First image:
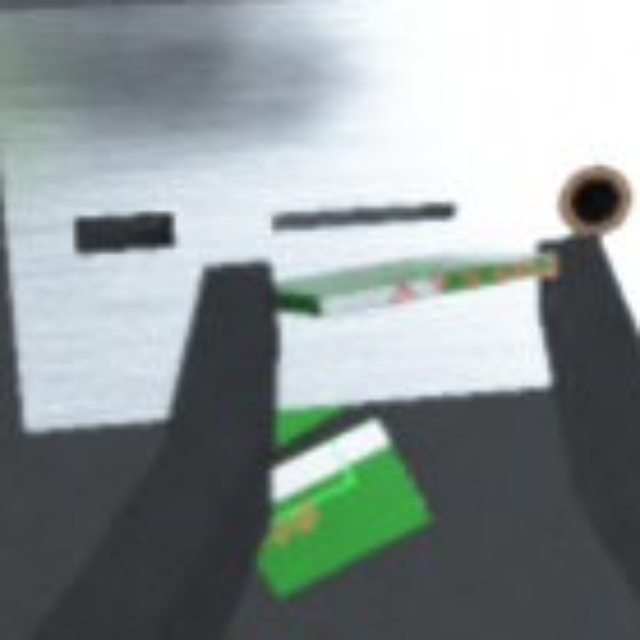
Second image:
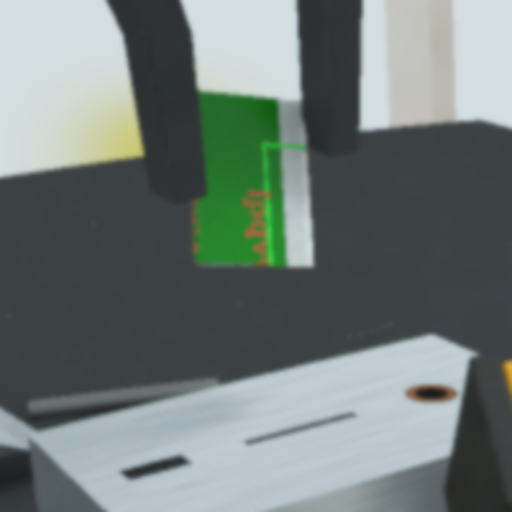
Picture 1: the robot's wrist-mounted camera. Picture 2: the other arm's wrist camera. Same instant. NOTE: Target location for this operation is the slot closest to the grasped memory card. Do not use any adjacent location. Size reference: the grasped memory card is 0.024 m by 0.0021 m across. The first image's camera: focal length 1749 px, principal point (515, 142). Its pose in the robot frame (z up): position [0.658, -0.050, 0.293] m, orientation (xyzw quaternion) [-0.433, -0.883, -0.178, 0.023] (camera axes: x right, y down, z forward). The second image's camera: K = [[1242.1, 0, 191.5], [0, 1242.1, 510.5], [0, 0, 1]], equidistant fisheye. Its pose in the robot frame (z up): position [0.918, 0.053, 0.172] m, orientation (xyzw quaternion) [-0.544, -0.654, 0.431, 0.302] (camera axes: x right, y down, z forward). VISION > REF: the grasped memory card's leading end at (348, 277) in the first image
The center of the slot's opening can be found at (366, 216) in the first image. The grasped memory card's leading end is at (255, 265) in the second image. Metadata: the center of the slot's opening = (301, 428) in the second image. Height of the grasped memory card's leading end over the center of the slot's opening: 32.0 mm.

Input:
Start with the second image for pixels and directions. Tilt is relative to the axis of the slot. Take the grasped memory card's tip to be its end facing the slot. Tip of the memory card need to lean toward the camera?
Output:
No
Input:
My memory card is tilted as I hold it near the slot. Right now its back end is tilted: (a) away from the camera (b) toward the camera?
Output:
a
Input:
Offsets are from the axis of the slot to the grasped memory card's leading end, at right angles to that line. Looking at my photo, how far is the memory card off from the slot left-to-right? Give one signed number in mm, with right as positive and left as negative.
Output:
-7.1 mm
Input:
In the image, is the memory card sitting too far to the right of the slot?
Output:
No
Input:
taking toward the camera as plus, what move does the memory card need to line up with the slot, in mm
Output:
+1.3 mm
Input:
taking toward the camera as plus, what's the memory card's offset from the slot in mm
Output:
-1.3 mm
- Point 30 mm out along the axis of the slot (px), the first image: (396, 304)
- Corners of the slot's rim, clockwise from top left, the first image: (270, 213), (458, 201), (459, 219), (271, 232)
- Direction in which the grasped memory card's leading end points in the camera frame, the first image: [-0.36, 0.05, 0.93]
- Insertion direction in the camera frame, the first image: [-0.20, -0.29, 0.94]
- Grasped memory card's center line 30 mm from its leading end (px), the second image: (246, 106)
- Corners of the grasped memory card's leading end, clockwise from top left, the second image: (194, 265), (200, 263), (313, 266), (306, 267)
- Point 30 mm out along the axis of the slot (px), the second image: (294, 276)
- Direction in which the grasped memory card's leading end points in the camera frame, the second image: [0.05, 1.00, 0.08]
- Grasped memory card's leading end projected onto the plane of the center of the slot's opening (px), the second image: (264, 427)
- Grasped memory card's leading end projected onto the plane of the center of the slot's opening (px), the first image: (322, 186)
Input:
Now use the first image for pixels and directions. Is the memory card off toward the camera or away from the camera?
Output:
toward the camera
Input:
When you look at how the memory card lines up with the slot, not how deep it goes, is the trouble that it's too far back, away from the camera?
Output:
No
